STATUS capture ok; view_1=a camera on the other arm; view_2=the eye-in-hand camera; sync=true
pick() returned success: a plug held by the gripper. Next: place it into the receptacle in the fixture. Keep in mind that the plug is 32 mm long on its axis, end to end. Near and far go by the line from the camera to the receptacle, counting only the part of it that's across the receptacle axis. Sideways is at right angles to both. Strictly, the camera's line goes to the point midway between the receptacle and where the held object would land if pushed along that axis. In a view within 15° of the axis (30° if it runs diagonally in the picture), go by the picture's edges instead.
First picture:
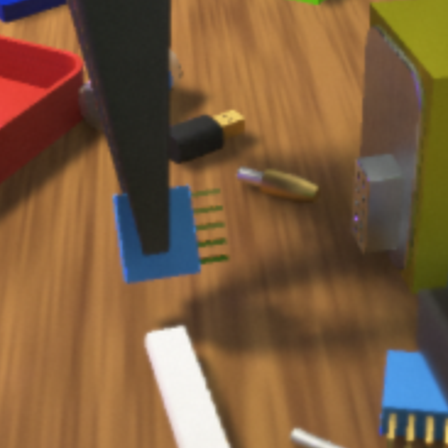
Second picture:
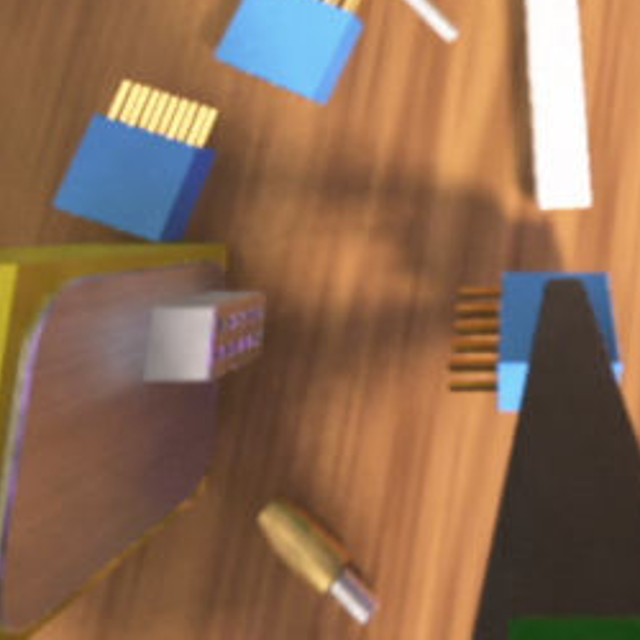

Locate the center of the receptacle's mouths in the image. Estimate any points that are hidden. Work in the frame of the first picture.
(359, 207)
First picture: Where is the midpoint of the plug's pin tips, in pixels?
(222, 224)
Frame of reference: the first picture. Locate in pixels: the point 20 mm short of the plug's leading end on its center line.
(158, 233)
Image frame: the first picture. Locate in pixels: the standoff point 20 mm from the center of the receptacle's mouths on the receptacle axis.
(298, 216)
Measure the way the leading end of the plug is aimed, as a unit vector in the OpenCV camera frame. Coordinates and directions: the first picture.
[0.99, -0.14, 0.09]
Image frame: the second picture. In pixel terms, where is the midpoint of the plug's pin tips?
(454, 337)
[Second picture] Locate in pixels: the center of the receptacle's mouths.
(240, 332)
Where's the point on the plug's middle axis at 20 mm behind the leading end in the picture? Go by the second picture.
(553, 337)
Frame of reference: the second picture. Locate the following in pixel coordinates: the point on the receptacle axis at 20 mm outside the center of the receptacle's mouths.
(338, 332)
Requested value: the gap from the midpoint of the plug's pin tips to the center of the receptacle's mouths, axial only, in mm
43.7
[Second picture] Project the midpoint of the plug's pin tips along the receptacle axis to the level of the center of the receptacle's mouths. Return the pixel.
(238, 337)
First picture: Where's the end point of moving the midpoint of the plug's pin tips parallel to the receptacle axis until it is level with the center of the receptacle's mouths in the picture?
(358, 203)
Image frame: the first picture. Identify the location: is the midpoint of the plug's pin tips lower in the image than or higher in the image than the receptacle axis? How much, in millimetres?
1.0 mm higher
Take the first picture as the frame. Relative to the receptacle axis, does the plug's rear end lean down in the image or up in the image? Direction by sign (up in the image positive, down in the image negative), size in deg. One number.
0
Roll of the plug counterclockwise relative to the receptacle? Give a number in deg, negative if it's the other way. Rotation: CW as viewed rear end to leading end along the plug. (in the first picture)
33
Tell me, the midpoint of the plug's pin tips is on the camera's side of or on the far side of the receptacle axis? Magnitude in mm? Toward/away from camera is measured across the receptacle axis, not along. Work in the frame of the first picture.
0.2 mm to the far side
